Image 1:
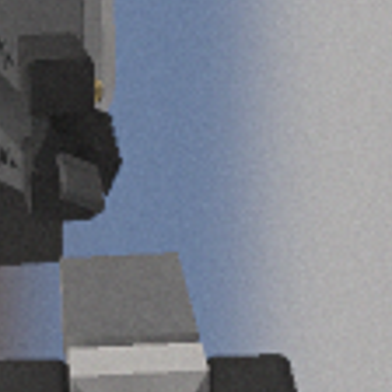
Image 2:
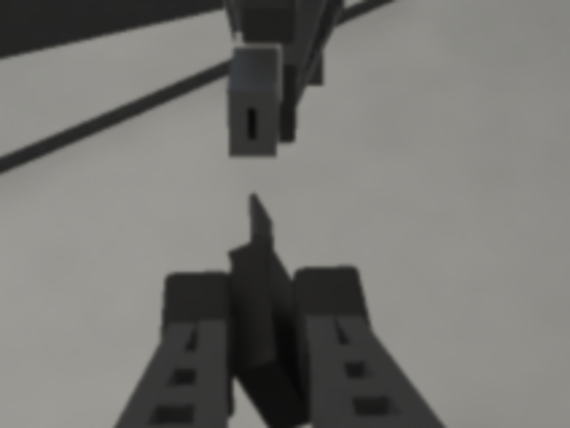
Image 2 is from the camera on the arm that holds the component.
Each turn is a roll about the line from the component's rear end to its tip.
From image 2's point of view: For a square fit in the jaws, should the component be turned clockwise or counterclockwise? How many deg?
25 degrees clockwise
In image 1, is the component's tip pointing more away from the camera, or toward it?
toward
